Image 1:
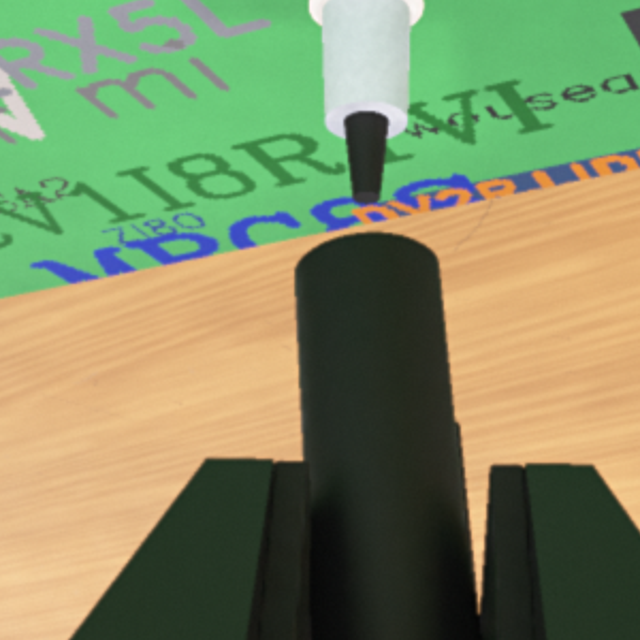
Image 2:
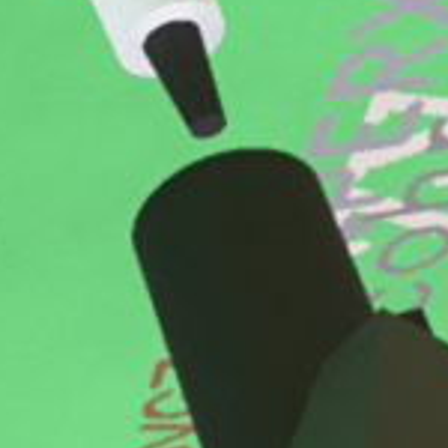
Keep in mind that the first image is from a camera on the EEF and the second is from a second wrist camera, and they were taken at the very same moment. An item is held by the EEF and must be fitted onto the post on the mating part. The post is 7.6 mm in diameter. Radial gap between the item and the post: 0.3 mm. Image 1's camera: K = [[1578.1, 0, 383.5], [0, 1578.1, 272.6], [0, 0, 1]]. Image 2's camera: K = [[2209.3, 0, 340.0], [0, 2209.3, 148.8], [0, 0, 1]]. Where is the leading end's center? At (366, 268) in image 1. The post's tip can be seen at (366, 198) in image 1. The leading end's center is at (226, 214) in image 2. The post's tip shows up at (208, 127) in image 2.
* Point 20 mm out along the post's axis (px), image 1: (366, 433)
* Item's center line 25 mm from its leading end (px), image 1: (389, 572)
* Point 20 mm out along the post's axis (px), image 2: (326, 403)
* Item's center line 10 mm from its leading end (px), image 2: (276, 346)
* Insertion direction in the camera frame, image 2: [-0.36, -0.77, 0.53]
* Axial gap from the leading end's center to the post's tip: 6.9 mm
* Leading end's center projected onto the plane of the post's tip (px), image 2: (188, 123)
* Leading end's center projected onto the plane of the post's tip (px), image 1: (366, 189)
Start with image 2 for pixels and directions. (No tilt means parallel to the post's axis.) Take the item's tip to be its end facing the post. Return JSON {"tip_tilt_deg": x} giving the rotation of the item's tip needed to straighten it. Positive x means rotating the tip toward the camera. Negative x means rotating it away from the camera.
{"tip_tilt_deg": 7}
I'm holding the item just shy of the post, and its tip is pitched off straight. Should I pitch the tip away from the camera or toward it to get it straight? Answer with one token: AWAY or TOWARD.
TOWARD
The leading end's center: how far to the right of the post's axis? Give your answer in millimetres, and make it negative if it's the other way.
-1.0
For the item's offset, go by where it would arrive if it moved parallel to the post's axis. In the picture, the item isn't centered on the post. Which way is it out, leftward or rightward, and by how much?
Leftward, 1.0 mm
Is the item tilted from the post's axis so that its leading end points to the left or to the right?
Right
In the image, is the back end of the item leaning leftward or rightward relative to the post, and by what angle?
Leftward, 2°
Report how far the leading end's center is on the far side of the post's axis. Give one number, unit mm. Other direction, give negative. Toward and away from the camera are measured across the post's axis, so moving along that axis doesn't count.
-1.2
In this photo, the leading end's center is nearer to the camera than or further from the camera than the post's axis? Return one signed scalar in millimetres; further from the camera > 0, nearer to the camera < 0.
-1.2
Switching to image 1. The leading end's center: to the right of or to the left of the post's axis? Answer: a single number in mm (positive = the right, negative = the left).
0.0
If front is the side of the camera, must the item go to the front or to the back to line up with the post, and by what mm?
To the back, 1.6 mm.
